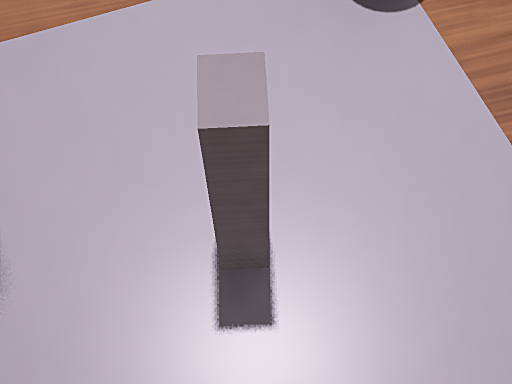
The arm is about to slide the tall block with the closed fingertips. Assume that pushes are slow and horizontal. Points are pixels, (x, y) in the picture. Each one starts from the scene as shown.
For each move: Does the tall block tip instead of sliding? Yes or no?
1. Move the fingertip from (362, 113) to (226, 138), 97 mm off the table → Yes
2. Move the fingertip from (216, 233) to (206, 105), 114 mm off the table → Yes
